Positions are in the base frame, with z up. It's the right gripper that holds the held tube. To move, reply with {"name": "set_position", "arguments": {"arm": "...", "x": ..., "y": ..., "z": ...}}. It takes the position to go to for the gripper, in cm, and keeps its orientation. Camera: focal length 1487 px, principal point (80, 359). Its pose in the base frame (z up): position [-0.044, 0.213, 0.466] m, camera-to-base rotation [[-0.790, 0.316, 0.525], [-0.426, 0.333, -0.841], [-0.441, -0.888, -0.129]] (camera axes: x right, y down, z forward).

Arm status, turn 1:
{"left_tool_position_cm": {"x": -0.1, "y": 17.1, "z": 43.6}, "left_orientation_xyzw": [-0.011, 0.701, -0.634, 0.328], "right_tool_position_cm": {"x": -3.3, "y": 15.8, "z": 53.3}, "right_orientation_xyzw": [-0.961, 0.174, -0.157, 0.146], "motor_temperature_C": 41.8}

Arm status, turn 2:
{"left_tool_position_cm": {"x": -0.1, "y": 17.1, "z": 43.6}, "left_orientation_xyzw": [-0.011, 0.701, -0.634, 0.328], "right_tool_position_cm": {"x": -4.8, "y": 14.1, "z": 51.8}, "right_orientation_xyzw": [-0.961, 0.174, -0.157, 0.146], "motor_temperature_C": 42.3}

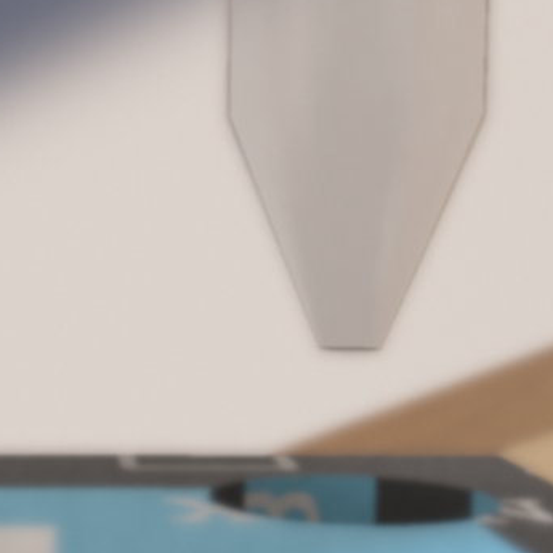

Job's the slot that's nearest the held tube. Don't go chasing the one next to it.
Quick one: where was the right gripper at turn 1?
{"x": -3.3, "y": 15.8, "z": 53.3}

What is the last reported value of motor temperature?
42.3 C

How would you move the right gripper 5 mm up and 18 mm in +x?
{"name": "set_position", "arguments": {"arm": "right", "x": -3.0, "y": 14.1, "z": 52.3}}
